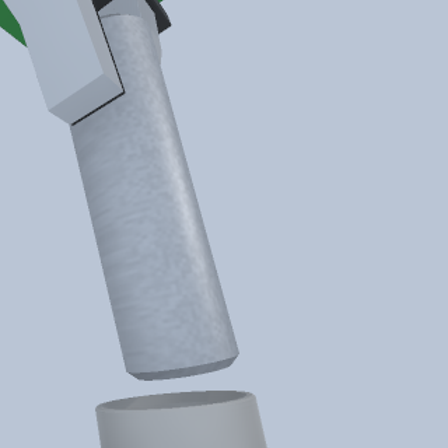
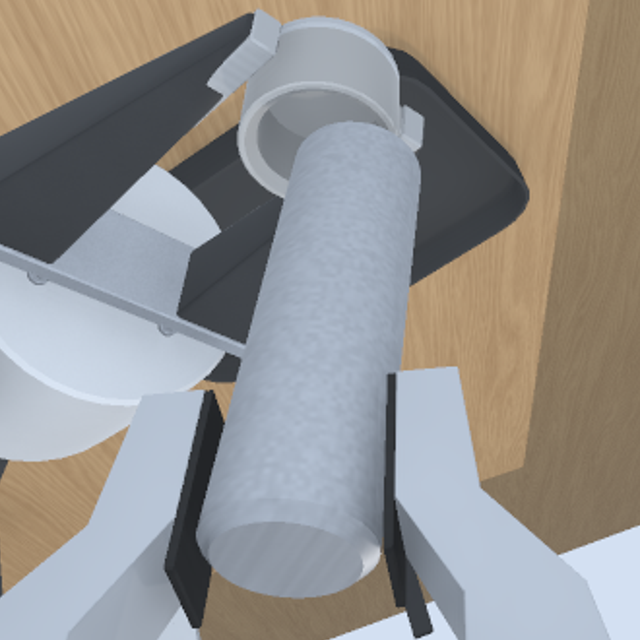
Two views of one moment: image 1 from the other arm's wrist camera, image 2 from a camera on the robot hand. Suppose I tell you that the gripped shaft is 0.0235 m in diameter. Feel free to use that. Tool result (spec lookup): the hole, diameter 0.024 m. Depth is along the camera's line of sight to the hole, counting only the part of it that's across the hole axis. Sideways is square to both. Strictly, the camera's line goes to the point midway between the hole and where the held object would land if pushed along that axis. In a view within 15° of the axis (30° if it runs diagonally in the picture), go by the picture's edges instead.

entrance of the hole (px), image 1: (170, 399)
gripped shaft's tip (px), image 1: (182, 371)
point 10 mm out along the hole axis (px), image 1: (161, 350)
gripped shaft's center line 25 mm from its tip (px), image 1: (154, 260)
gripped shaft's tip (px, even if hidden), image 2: (359, 166)
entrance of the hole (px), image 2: (319, 148)
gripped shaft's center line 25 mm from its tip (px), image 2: (342, 258)
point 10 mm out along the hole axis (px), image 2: (317, 183)
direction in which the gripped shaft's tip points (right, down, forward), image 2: [0.00, -0.69, 0.72]
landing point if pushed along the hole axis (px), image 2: (359, 149)
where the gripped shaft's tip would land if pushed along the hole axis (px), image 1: (187, 395)
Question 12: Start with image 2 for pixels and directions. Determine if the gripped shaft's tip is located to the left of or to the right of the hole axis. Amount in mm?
right, 7.5 mm
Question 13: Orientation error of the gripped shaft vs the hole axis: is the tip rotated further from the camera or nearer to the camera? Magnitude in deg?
further, 1°
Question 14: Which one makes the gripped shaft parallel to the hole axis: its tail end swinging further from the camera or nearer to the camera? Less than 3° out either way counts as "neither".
neither
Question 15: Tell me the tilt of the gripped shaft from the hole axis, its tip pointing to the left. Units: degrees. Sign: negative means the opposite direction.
-5
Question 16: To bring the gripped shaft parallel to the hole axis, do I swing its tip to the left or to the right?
left
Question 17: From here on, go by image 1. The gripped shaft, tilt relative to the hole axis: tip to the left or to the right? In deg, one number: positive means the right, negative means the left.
3
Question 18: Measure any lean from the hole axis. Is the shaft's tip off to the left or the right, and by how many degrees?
The right, 3°
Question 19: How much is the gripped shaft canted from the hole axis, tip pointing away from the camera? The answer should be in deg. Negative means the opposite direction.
4
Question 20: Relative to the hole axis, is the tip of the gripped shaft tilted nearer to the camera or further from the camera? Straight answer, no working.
further
